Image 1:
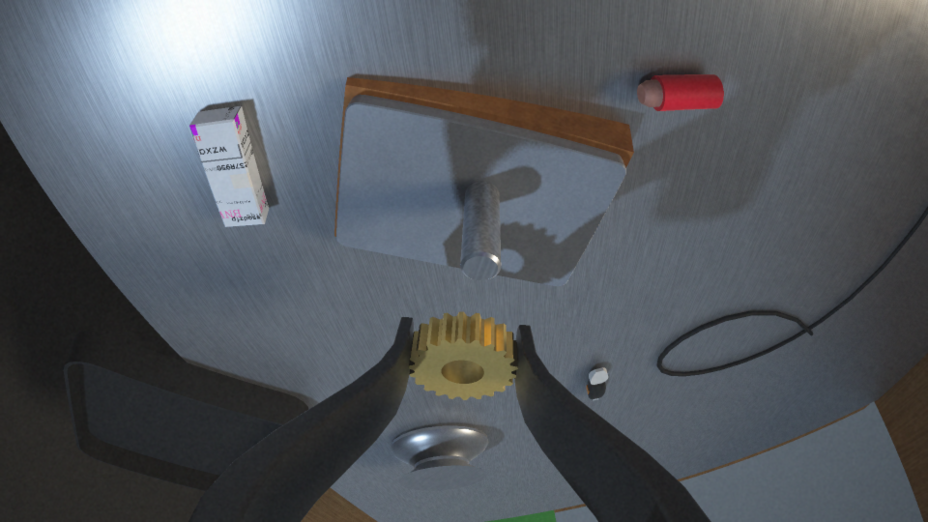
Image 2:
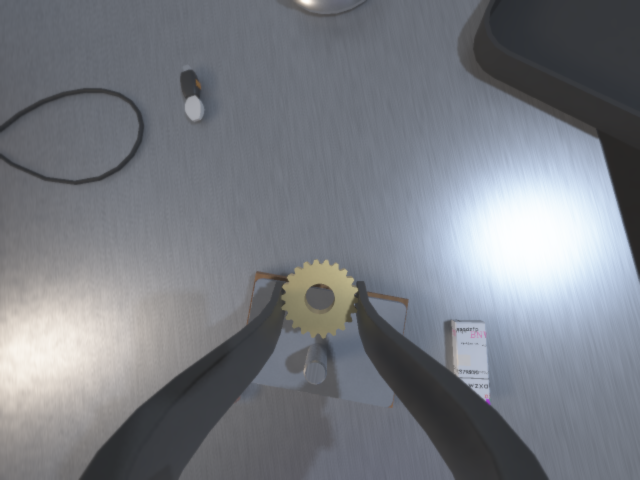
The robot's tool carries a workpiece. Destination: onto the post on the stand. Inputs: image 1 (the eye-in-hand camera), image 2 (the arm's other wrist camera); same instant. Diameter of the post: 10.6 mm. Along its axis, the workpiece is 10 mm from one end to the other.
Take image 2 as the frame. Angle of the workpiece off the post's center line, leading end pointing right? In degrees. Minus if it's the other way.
-0.1
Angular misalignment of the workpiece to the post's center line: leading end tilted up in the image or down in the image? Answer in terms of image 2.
up
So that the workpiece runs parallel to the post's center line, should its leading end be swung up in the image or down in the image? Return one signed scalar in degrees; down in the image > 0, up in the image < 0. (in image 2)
2.3
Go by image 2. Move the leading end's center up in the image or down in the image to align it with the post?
down
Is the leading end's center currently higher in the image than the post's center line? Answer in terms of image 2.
yes
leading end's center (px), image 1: (464, 346)
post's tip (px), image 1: (480, 268)
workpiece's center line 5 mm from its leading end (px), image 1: (463, 359)
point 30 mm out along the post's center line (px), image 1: (478, 367)
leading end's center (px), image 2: (320, 295)
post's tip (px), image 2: (315, 372)
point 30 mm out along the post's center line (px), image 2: (312, 402)
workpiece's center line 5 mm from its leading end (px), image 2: (319, 297)
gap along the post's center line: 0.8 mm
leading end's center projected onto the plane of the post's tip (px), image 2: (320, 295)
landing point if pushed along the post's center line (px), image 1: (464, 344)
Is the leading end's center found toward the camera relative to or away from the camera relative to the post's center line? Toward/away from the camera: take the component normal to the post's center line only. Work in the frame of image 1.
away
